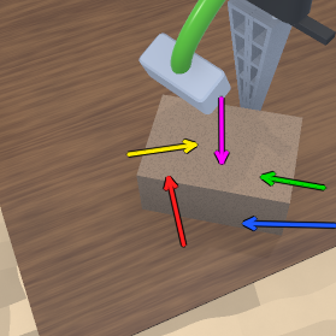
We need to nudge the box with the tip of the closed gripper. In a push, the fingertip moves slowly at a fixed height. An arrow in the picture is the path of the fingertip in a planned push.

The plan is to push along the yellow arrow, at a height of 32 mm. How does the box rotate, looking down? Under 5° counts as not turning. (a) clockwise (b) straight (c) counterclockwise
a
